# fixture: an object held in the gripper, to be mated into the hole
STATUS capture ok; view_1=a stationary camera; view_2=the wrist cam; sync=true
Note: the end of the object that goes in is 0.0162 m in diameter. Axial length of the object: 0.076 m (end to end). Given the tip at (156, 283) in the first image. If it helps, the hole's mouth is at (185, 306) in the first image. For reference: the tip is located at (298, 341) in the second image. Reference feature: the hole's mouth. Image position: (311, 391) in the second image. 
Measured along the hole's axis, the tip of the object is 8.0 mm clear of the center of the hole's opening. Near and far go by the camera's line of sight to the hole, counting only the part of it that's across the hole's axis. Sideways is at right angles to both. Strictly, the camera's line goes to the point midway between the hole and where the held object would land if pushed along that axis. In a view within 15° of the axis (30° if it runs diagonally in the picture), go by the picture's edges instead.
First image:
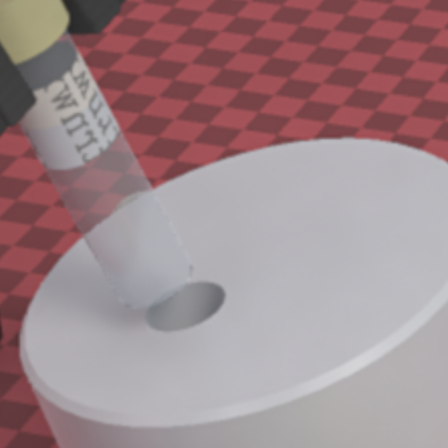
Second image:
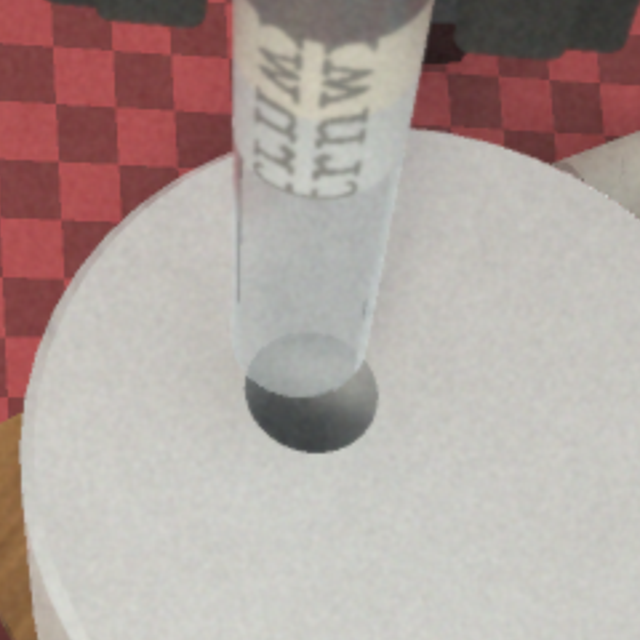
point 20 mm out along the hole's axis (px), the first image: (153, 228)
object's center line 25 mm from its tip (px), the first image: (105, 191)
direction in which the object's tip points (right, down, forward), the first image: [0.24, 0.74, 0.62]
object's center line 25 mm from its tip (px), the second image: (311, 210)
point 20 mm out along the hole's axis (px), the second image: (341, 306)
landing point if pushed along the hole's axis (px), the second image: (288, 374)
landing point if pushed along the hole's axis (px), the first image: (169, 314)
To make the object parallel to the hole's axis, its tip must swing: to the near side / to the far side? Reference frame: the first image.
near side
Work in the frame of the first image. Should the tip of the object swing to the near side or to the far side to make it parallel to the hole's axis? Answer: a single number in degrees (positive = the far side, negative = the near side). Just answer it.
-3
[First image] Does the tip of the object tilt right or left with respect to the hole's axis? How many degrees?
right, 5 degrees
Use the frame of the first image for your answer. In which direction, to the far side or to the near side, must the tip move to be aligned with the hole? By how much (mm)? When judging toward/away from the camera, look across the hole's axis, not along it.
far side, 1 mm
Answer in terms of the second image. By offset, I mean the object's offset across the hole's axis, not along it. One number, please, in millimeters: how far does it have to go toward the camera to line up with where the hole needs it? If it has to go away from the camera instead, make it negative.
+1 mm
